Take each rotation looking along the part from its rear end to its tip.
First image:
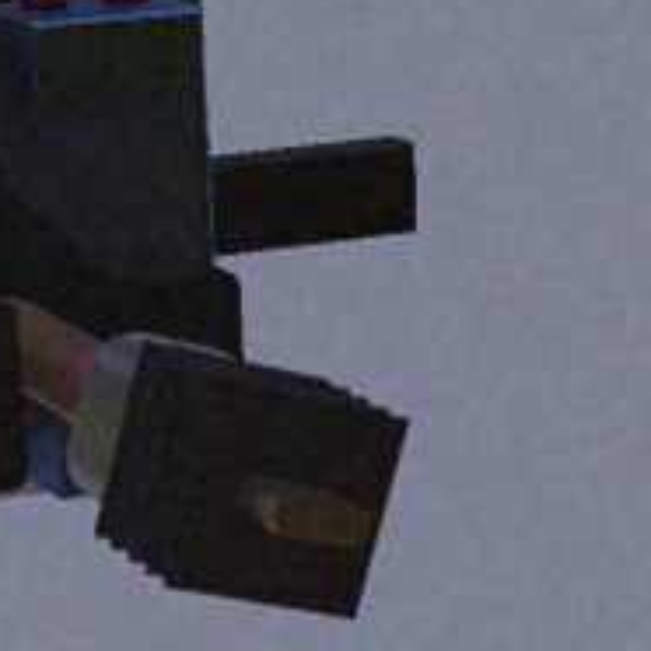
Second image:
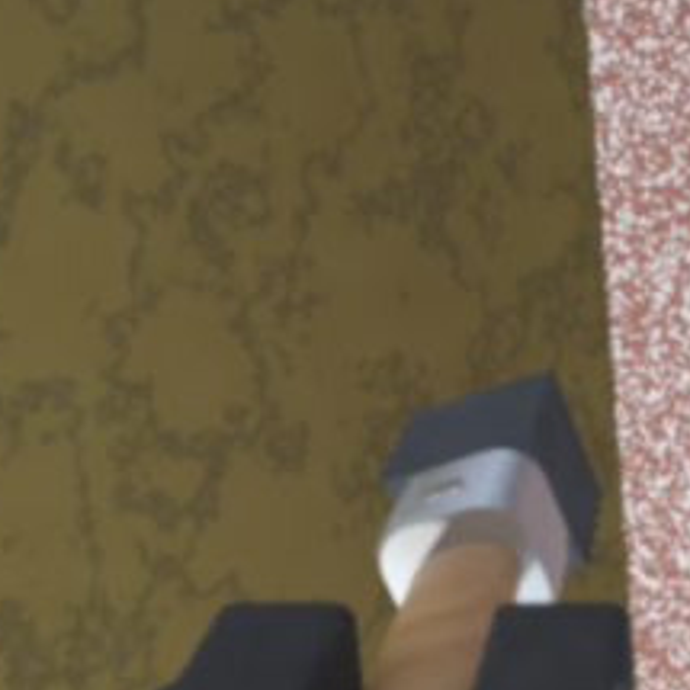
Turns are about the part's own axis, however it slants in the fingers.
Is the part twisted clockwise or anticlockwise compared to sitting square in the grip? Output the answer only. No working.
Anticlockwise

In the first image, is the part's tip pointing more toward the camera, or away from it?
Toward
